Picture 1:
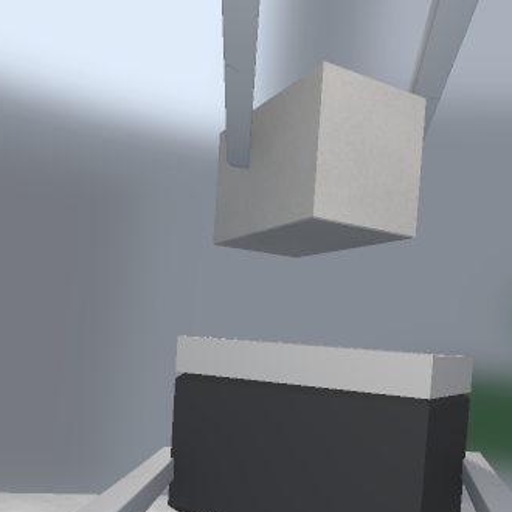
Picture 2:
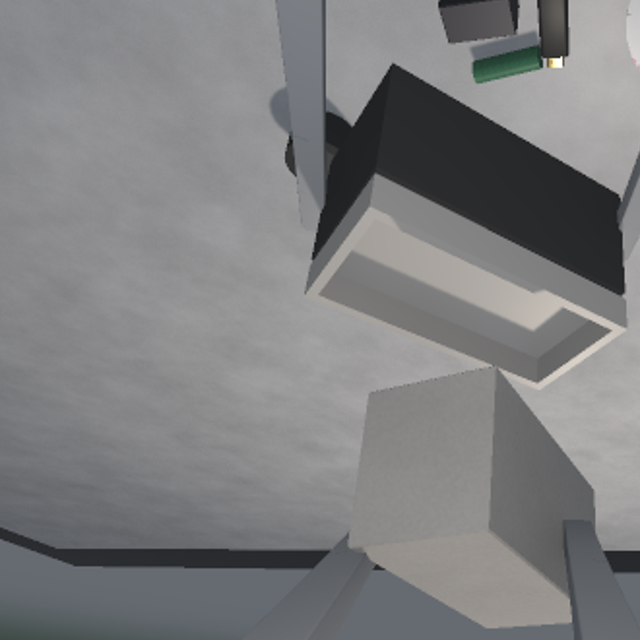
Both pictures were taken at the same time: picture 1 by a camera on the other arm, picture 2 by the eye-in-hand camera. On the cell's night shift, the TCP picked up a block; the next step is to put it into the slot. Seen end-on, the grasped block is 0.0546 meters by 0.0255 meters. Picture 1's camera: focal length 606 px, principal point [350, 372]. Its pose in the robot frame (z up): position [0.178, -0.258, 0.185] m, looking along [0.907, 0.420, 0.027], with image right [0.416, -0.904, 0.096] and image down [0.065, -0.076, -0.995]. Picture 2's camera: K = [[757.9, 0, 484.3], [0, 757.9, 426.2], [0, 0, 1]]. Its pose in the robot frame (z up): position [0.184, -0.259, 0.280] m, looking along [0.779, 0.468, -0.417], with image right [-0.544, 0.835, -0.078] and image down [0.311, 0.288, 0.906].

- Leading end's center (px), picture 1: [303, 242]
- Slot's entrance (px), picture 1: [327, 346]
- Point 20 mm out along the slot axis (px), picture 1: [333, 258]
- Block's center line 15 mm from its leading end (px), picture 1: [307, 179]
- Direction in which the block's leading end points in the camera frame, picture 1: [-0.07, 1.00, 0.05]
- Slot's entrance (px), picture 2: [468, 313]
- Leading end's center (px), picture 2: [493, 445]
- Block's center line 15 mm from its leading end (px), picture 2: [490, 513]
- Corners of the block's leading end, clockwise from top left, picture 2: [368, 391], [496, 364], [594, 489], [491, 503]
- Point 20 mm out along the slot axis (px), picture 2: [462, 395]
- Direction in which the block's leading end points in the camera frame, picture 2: [0.04, -0.88, 0.48]
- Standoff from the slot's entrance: 24.8 mm
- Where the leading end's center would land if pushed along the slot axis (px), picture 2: [498, 345]
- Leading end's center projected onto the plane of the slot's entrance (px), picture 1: [296, 344]

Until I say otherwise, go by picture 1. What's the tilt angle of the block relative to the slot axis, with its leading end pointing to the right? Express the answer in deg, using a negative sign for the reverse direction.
0

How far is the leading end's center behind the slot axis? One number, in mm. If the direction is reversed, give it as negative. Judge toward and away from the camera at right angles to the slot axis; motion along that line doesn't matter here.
+10.7

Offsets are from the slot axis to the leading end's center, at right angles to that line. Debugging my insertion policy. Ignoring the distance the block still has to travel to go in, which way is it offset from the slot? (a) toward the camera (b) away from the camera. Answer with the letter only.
b

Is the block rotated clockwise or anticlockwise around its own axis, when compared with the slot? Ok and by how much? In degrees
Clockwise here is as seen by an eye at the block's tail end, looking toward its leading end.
32° clockwise

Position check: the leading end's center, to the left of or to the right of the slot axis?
Left

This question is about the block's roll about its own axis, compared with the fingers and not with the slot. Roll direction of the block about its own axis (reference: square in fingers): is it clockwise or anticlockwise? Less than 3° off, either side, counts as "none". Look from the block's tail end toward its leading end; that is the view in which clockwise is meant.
Anticlockwise
